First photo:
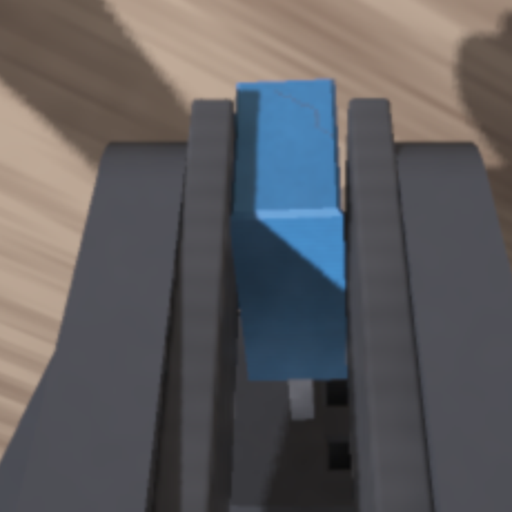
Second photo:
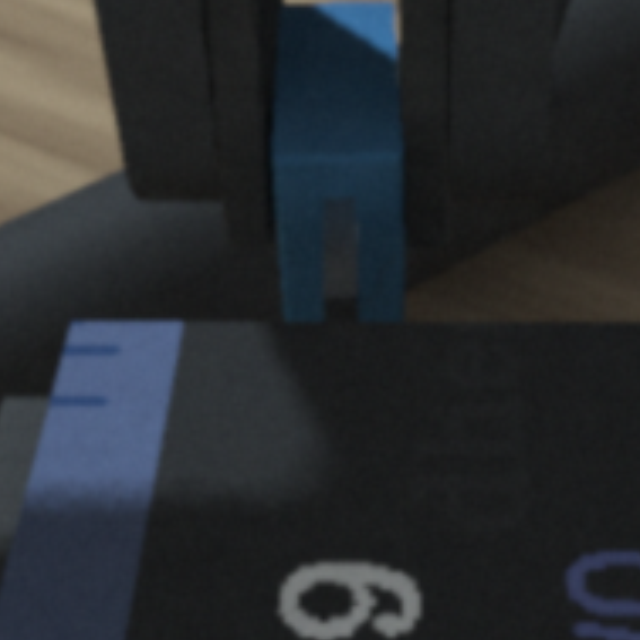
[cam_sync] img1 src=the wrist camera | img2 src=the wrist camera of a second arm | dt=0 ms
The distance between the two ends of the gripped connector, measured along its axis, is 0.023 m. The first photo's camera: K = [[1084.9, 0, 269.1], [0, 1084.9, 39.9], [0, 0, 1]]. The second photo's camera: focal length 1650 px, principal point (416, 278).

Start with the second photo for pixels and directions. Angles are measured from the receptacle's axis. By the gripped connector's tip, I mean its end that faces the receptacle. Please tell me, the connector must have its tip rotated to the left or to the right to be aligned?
To the left.

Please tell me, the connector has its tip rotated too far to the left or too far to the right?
Too far to the right.

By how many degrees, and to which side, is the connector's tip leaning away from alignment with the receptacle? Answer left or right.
2.8 degrees, right

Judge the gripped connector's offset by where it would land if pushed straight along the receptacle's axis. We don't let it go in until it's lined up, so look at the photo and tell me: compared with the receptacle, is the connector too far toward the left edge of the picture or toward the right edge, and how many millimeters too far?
Toward the left edge, 3 mm

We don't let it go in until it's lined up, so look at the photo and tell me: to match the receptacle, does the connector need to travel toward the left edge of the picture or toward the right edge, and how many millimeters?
Toward the right edge, 3 mm
